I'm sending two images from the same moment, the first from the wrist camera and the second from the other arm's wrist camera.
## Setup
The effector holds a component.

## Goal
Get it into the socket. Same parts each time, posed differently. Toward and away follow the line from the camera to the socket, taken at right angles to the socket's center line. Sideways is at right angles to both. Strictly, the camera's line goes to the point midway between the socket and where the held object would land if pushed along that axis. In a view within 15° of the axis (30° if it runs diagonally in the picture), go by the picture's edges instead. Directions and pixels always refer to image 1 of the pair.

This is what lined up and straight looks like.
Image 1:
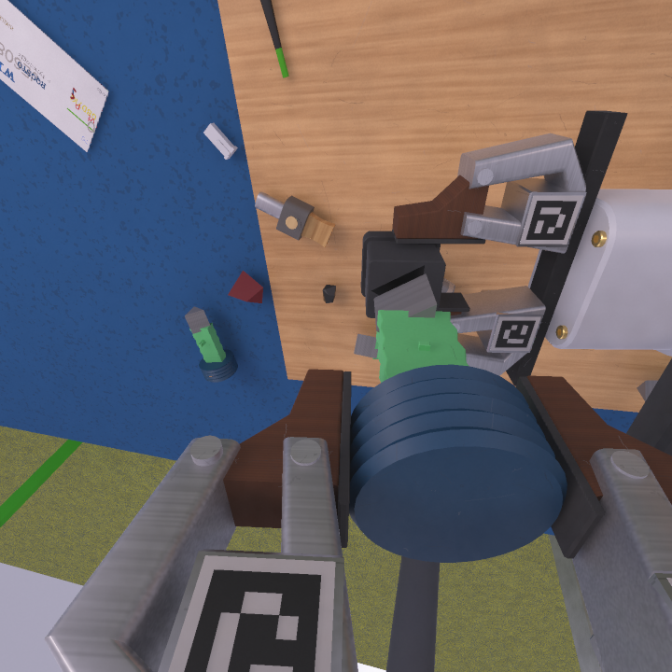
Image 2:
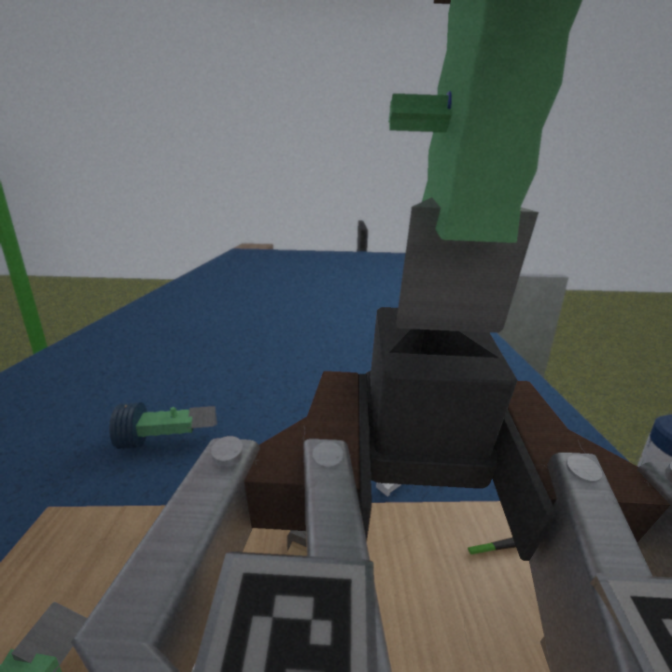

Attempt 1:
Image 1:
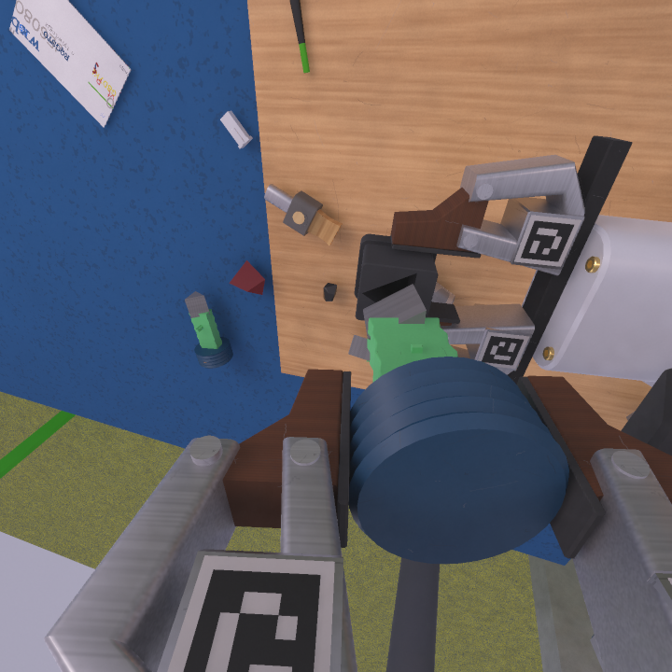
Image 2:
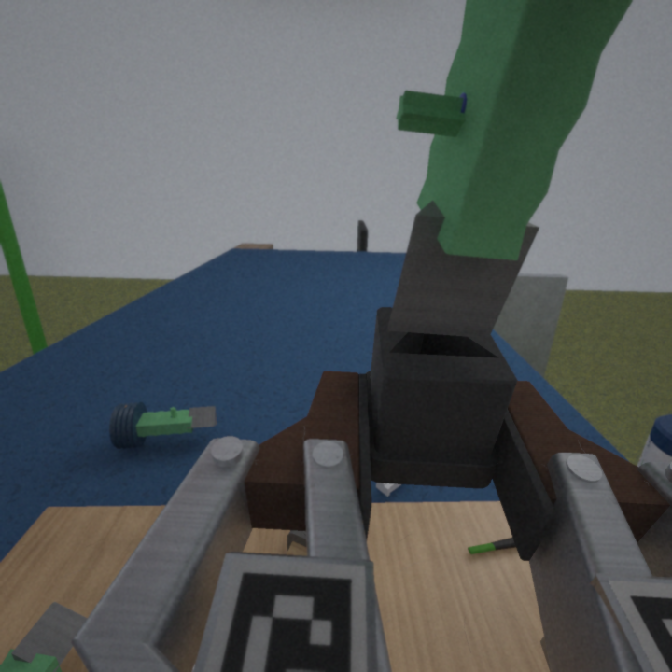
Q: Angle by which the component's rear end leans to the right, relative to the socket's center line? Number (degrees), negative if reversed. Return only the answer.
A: +7

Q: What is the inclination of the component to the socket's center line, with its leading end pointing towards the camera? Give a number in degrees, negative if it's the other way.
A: -4

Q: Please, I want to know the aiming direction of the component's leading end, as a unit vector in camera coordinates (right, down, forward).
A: [-0.01, -0.49, 0.87]

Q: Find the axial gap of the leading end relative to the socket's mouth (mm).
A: 4.2 mm

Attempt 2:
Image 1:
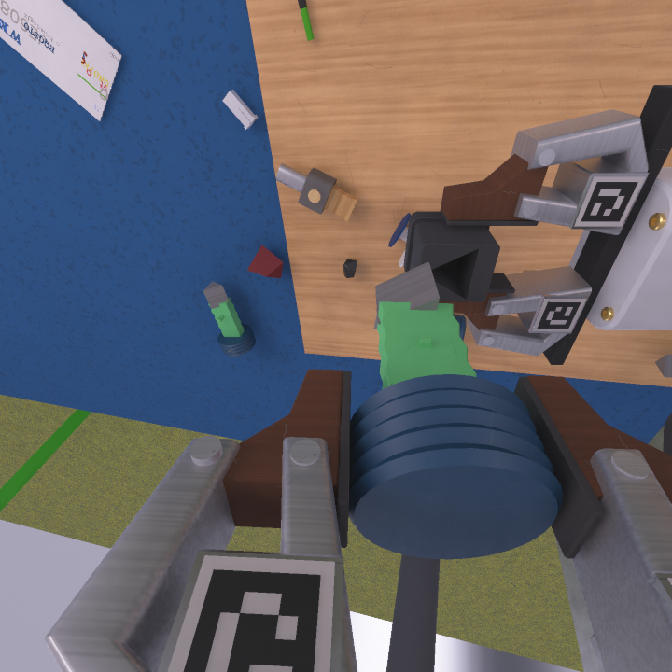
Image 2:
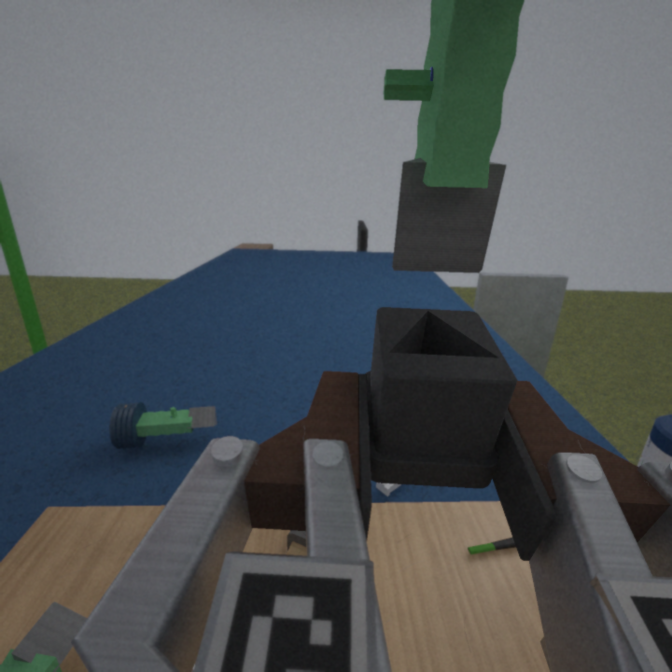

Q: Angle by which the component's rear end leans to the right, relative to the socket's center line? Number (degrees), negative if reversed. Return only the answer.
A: 0

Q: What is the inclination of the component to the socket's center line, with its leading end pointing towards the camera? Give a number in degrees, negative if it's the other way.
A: +1

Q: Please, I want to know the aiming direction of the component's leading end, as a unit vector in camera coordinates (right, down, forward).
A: [0.05, -0.63, 0.78]

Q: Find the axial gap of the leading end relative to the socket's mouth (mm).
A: 8.3 mm

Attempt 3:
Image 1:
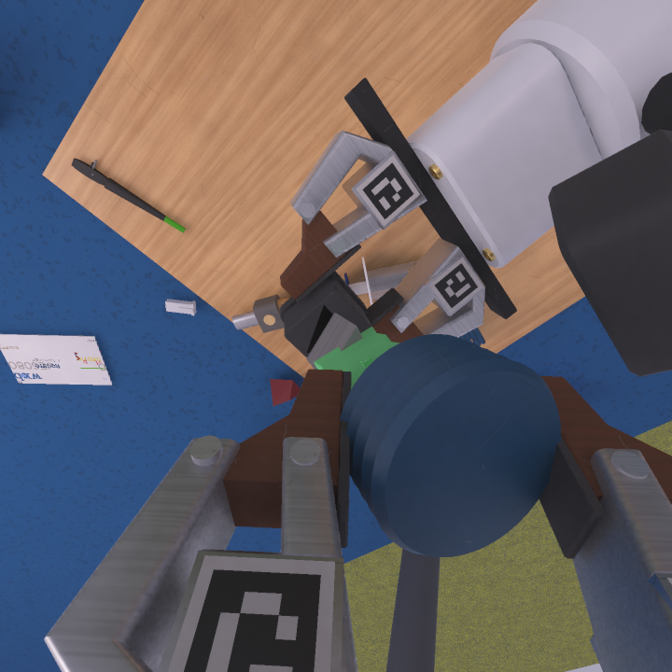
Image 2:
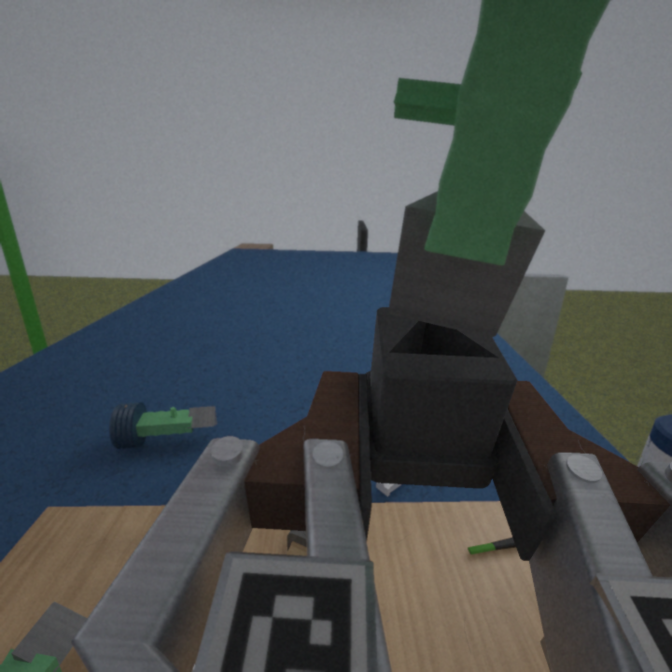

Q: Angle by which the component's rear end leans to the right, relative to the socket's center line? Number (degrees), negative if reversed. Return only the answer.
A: +13

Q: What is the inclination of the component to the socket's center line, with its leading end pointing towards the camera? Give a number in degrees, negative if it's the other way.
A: -7

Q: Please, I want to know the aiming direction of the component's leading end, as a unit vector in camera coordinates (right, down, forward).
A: [-0.32, -0.25, 0.91]

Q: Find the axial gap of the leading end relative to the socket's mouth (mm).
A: 6.4 mm
